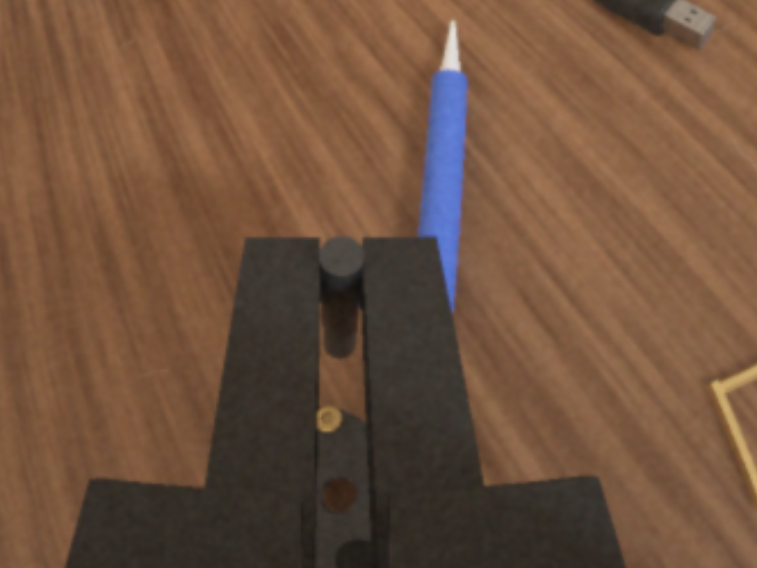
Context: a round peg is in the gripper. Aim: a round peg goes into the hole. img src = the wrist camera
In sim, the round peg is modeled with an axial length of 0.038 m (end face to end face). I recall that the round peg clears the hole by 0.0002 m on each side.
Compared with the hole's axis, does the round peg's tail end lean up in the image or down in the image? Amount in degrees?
down, 1°

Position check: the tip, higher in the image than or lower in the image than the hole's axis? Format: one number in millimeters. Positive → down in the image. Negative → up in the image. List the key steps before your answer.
Tip at (339, 343), hole at (338, 494)
Gap along the axis ≈ 8.3 mm
Pushed straight in, it lands at (349, 356)
Its miss has a component of 137.6 px up in the image
Scale that way ≈ 4.98 px/mm
Offset = 137.6 / 4.98 = 27.6 mm
Answer: -27.6

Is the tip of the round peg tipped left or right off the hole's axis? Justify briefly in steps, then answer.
Tip at (339, 343)
30 mm back along its center line: (341, 279)
If it were straight, that would be at (293, 277)
The difference has a component of 46.7 px right
At about 6.53 px/mm, that's 46.7 / 6.53 = 7.2 mm
Its tail end leans asin(7.2 / 30) = 14° that way, so its tip points left
Answer: left
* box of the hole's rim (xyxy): [320, 477, 356, 511]
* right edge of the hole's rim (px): (356, 494)
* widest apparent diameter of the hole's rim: 36 px
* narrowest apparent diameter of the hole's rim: 34 px
